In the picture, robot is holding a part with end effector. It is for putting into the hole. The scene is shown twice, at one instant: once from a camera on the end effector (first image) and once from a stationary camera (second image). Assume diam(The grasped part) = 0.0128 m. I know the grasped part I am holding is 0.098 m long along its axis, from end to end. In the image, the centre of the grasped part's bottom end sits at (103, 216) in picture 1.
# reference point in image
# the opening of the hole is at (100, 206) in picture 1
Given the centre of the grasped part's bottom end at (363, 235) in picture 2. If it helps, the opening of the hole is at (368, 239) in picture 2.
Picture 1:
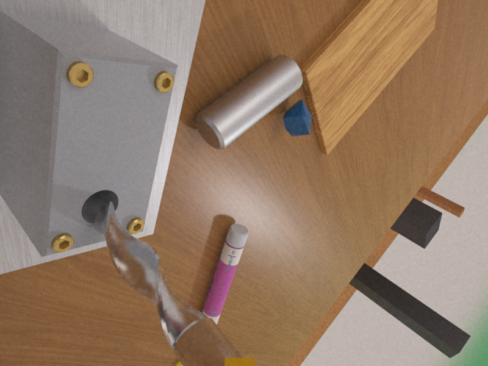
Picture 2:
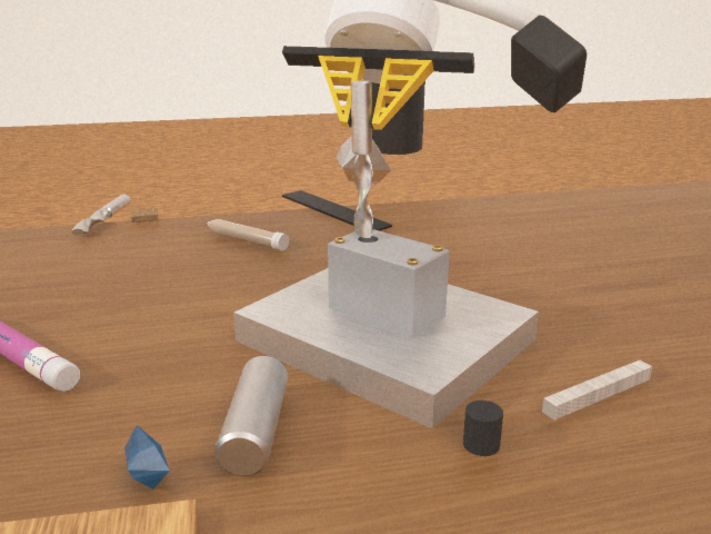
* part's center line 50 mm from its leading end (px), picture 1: (184, 323)
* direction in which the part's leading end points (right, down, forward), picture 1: [-0.64, -0.53, 0.55]
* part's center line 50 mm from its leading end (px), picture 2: (362, 159)
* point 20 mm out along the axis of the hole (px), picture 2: (368, 209)
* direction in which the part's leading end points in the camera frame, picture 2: [0.02, 0.94, 0.33]
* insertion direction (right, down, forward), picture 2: [0.00, 0.92, 0.39]
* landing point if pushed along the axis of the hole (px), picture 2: (363, 238)
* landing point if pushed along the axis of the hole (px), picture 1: (101, 214)
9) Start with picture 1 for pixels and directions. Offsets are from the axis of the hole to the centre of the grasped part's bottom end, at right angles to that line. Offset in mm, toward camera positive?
-2.8 mm
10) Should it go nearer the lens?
Yes
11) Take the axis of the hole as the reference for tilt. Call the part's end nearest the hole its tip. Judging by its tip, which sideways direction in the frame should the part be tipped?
Left
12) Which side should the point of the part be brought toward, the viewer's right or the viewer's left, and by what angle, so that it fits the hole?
The viewer's left, 4°
